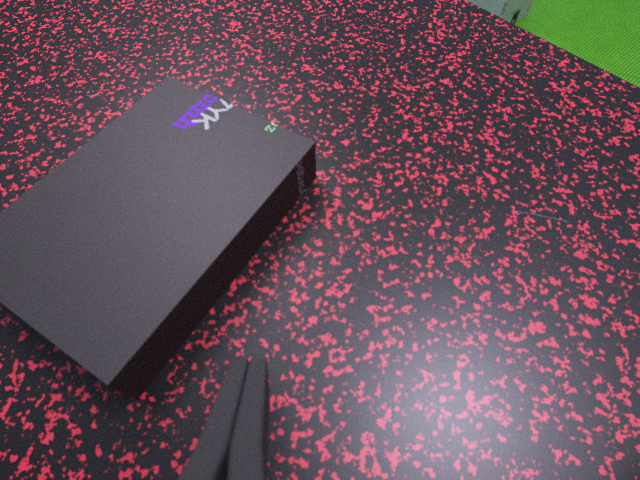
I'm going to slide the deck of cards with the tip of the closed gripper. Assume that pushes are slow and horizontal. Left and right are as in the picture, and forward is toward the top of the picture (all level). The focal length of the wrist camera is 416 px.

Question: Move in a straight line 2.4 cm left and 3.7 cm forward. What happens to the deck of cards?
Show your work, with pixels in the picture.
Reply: The push goes from [251, 380] to [181, 252].
In the picture, it goes mostly up.
The center of mass is at [155, 212]. Projected to the push's height, it's at [158, 217].
The push's line passes through the center of mass.
Pushing up, through the center of mass, slides it with almost no turn.
Answer: It slides along with almost no turn.
